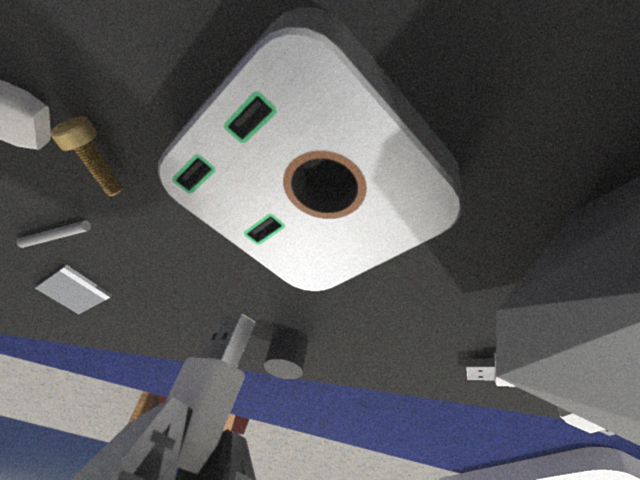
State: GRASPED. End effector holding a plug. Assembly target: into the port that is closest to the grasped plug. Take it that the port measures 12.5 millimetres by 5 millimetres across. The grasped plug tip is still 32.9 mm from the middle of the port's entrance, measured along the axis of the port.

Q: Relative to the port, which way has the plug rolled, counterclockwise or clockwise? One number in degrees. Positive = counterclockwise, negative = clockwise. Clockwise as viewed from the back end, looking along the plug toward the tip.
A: -3

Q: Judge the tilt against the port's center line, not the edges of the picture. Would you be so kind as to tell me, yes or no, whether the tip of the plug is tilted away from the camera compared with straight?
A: No

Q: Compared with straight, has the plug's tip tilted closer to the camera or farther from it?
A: Closer to the camera.

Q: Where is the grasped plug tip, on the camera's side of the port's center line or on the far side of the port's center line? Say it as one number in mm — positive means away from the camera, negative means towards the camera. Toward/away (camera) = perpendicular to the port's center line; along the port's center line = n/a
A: -0.6

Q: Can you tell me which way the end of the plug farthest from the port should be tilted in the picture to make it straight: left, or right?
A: Right

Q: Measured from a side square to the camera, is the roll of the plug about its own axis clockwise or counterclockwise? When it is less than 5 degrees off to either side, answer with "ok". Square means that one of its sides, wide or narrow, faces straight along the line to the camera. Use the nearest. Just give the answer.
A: Clockwise
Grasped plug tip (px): (236, 319)
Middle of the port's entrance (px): (264, 229)
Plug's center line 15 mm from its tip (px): (209, 377)
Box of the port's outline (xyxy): [245, 215, 282, 242]
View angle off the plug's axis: 74 degrees
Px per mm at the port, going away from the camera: 2.2
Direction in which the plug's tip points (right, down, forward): [0.31, -0.81, 0.50]
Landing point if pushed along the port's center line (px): (267, 229)
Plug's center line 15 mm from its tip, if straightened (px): (216, 374)
